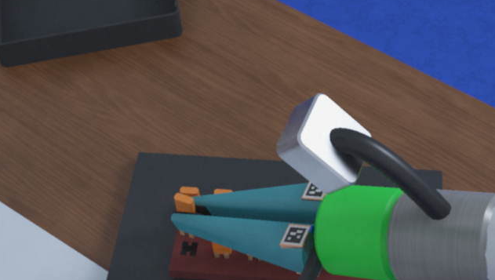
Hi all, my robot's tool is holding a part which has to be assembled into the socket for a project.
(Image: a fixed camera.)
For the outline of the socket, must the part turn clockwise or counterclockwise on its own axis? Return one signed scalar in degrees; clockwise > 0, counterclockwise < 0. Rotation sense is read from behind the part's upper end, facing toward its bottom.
-15.3

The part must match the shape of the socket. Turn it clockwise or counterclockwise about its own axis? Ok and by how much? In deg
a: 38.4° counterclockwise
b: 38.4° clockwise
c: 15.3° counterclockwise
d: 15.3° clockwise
c

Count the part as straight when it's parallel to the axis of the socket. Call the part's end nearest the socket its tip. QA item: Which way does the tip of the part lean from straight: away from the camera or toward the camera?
The tip leans 2.2° away from the camera.

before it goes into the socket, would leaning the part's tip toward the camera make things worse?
no

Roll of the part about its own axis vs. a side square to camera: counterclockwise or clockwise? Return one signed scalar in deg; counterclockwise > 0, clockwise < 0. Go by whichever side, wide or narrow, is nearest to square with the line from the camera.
-33.9
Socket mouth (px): (189, 248)
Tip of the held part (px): (190, 230)
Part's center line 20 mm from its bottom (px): (187, 216)
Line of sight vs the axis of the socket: 32.2°
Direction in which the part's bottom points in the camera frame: [0.04, 0.59, 0.81]
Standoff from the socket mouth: 25.9 mm
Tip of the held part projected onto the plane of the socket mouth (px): (193, 248)
